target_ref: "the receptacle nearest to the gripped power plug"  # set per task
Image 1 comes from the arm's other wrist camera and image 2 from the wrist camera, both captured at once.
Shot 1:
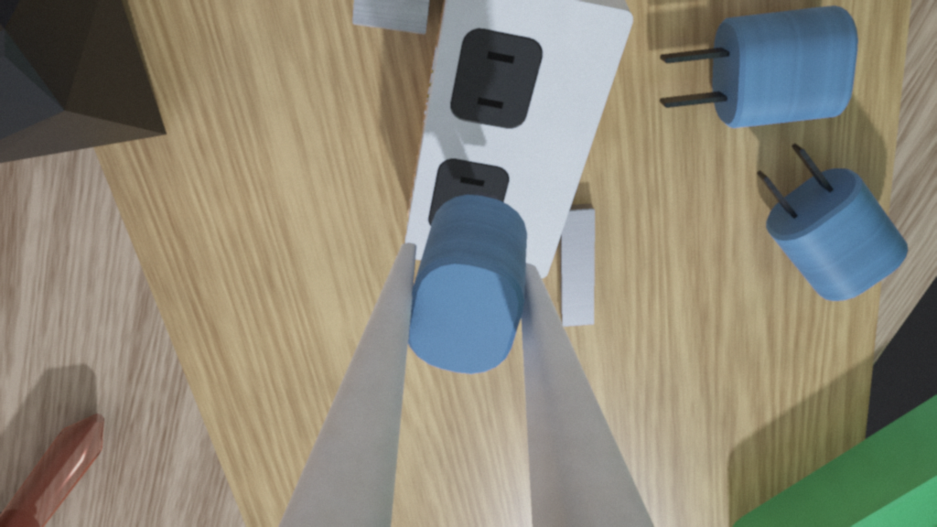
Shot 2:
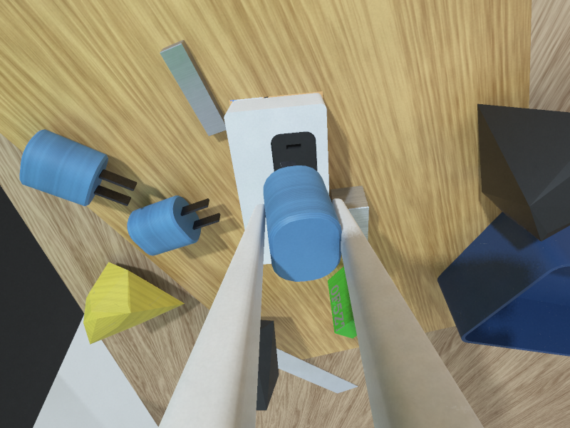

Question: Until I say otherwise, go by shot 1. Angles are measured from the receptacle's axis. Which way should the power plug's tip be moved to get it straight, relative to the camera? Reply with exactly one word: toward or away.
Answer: toward

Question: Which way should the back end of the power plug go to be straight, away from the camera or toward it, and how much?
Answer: Away from the camera, 8 degrees.

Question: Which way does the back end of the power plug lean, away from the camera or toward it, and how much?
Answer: Toward the camera, 8 degrees.

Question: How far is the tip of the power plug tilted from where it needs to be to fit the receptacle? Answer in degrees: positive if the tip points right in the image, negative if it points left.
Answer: +5°

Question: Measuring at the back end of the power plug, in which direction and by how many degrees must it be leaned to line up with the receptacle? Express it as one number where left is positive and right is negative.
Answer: -5°

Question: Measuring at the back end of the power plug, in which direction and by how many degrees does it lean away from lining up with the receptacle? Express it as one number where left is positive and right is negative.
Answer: +5°

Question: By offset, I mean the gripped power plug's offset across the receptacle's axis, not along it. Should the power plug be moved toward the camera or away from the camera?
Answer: away from the camera

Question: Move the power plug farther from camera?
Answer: Yes

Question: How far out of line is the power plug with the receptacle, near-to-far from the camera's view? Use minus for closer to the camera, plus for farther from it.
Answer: -2 mm

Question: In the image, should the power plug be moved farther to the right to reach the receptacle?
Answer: No

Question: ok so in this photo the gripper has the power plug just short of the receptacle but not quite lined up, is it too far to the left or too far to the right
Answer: too far to the right
